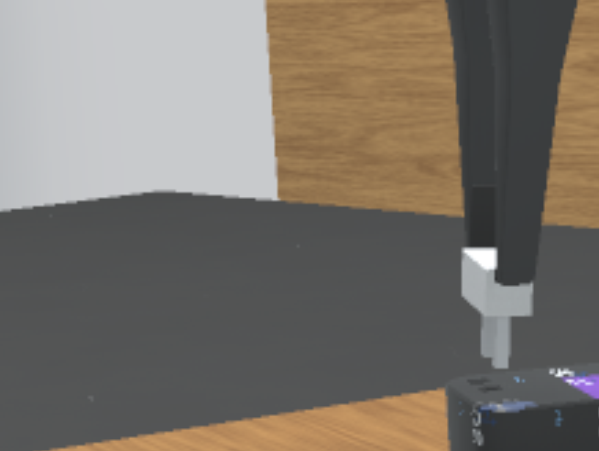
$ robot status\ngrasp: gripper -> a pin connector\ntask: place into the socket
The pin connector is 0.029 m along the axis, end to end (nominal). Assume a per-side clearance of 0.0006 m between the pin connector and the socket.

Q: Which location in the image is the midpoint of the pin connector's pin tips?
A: [494, 361]
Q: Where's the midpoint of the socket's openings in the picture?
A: [484, 384]
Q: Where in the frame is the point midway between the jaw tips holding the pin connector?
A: [499, 271]
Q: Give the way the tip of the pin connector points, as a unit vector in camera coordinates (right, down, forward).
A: [-0.01, 0.99, 0.15]
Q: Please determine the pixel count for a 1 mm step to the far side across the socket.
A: 0.7
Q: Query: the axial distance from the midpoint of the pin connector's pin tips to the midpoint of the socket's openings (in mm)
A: 9.3 mm
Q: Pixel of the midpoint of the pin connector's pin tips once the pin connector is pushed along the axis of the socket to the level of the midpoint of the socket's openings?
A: [496, 394]
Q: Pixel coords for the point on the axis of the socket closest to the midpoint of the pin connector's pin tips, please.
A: [482, 352]
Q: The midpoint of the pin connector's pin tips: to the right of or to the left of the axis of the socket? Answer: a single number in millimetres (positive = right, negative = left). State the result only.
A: 3.2
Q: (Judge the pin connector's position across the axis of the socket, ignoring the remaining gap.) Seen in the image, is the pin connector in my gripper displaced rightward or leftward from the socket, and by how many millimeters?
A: Rightward, 3.2 mm
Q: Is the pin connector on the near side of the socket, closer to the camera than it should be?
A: Yes
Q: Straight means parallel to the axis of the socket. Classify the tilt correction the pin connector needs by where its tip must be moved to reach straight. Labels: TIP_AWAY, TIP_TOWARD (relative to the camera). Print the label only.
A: TIP_TOWARD
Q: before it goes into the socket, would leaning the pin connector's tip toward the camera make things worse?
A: no
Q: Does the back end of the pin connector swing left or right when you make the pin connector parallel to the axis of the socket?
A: left
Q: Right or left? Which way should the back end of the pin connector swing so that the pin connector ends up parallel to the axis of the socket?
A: left
